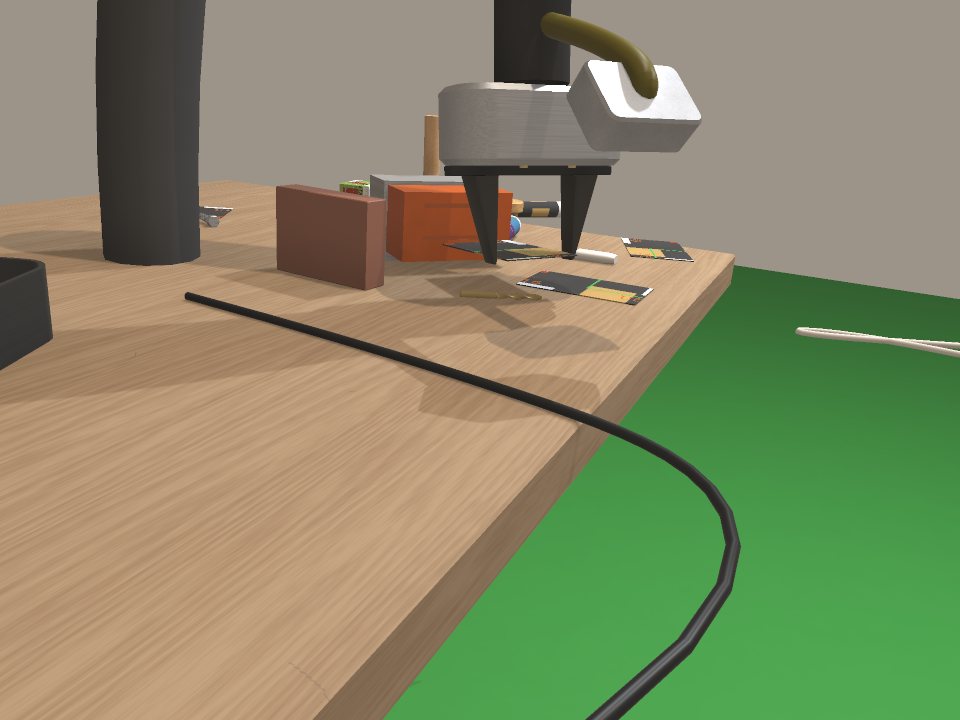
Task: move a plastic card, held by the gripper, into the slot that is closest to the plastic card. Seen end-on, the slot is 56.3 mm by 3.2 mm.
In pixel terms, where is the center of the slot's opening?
x=458, y=237

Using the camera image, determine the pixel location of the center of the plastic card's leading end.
x=475, y=242

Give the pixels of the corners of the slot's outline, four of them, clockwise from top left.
x=423, y=236, x=493, y=235, x=492, y=239, x=422, y=240

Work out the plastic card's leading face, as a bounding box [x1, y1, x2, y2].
[444, 240, 505, 245]

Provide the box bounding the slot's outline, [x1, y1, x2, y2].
[422, 235, 493, 240]

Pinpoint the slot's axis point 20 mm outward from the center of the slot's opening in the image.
x=469, y=243

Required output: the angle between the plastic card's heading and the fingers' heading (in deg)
93°

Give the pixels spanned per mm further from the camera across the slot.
1.2

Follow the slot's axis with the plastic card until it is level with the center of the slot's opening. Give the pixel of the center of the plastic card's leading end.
x=467, y=238

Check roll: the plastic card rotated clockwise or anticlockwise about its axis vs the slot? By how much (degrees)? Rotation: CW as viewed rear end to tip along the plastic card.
anticlockwise, 1°

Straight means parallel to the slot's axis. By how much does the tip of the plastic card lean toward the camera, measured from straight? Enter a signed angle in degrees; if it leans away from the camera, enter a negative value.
3°

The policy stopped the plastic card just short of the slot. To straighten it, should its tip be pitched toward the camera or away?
Its tip should be pitched away from the camera.

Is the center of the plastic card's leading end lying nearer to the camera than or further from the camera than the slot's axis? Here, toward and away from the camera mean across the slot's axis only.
further

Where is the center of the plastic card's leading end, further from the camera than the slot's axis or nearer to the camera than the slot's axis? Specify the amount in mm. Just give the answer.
further, 6.5 mm

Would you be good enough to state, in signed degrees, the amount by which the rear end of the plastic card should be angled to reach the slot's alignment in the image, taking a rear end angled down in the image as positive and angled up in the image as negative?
+7°

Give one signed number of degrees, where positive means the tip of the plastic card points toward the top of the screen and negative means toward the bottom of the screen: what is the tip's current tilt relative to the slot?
-7
